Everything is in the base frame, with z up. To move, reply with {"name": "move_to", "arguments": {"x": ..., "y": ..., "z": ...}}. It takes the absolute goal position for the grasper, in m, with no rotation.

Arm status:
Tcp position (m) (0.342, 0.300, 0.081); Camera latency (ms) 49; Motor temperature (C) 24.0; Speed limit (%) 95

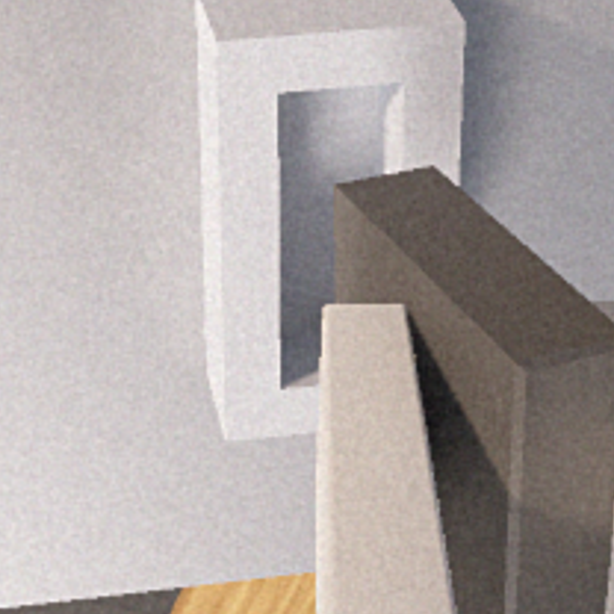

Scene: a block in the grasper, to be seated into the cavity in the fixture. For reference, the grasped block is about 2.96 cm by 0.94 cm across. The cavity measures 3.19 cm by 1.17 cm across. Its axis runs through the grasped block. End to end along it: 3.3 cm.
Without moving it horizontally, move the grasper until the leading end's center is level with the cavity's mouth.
{"name": "move_to", "arguments": {"x": 0.342, "y": 0.300, "z": 0.069}}
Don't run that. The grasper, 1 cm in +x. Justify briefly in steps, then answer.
Now at (0.342, 0.300, 0.081)
Move by (0.010, 0.000, 0.000)
x: 0.342 + 0.010 = 0.352
y: 0.300 + 0.000 = 0.300
z: 0.081 + 0.000 = 0.081
Answer: {"name": "move_to", "arguments": {"x": 0.352, "y": 0.300, "z": 0.081}}
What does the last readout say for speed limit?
95%
